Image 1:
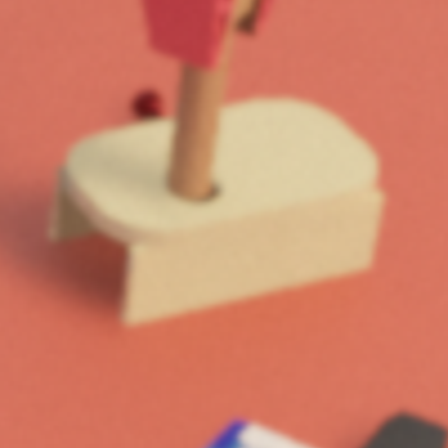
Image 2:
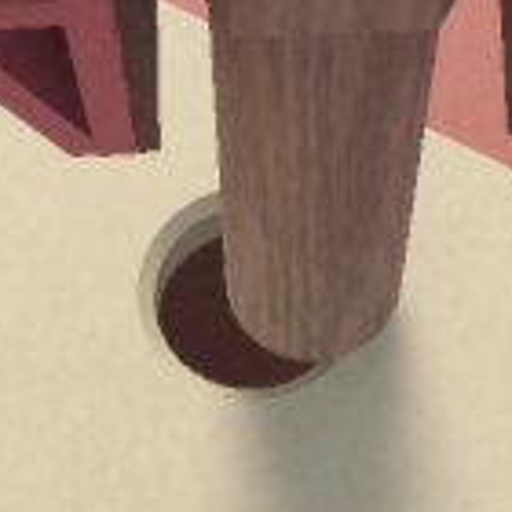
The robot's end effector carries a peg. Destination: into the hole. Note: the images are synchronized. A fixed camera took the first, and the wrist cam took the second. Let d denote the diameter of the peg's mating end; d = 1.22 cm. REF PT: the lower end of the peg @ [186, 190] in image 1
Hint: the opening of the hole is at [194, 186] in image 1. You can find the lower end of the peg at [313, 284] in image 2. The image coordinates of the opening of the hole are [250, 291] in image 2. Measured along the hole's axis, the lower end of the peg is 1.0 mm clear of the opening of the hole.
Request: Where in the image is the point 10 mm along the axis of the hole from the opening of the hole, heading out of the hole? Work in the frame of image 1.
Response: [199, 154]

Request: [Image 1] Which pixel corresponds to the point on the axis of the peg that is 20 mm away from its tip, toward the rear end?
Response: [196, 125]

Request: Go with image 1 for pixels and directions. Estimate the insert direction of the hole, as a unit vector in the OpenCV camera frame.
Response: [-0.02, 0.76, 0.65]

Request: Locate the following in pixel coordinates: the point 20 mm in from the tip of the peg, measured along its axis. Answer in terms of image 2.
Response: [317, 170]

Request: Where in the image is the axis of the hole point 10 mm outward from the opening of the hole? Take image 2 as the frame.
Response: [248, 239]

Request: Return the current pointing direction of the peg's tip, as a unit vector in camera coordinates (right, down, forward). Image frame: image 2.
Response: [0.10, 0.24, 0.97]

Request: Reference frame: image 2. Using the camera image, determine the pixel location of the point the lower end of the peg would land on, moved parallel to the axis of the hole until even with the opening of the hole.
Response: [313, 289]

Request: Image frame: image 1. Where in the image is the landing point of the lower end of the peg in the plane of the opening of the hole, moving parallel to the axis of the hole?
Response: [186, 193]

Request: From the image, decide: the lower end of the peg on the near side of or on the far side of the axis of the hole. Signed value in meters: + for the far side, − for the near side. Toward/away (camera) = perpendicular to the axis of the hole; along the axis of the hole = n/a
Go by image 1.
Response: -0.0039

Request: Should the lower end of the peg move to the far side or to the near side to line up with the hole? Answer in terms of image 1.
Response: far side

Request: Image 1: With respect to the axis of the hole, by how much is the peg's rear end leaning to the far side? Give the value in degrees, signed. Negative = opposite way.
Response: 0

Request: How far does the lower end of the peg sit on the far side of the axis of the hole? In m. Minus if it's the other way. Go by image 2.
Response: +0.0001

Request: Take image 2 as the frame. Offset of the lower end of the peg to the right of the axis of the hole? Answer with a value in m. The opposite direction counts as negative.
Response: +0.0044

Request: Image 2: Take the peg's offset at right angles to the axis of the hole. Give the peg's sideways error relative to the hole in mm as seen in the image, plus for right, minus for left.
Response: +4.4 mm
